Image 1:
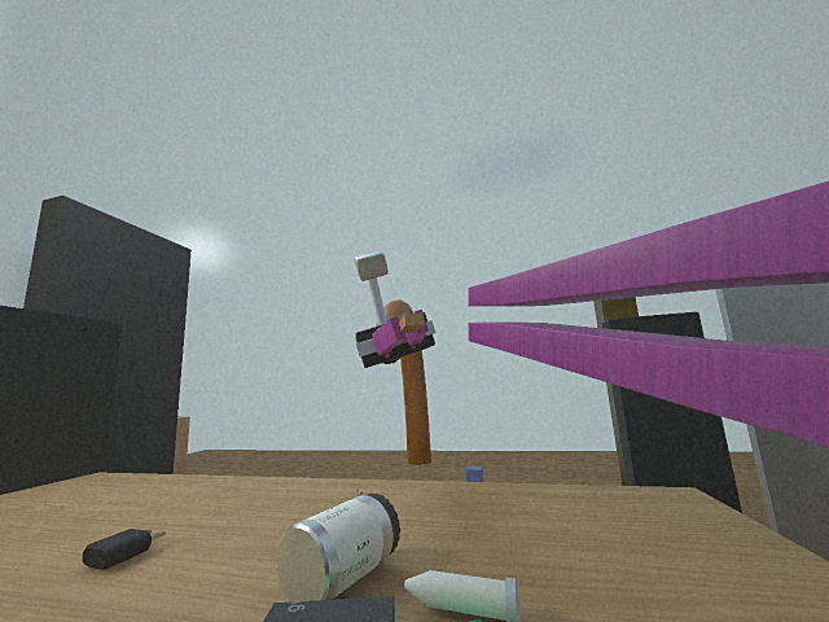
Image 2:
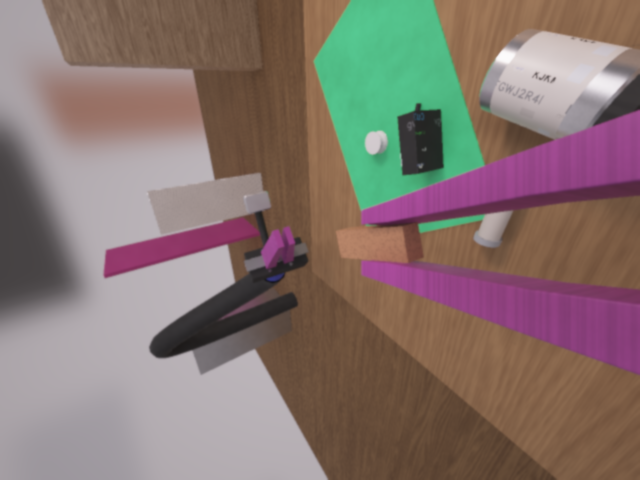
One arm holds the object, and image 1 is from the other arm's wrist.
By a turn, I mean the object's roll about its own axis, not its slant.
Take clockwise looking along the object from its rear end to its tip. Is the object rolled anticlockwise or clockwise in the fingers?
Anticlockwise
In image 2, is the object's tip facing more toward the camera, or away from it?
Away
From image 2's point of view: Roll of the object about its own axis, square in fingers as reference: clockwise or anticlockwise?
Anticlockwise
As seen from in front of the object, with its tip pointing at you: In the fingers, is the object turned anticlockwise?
No
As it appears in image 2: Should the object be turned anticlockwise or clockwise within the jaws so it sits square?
Clockwise
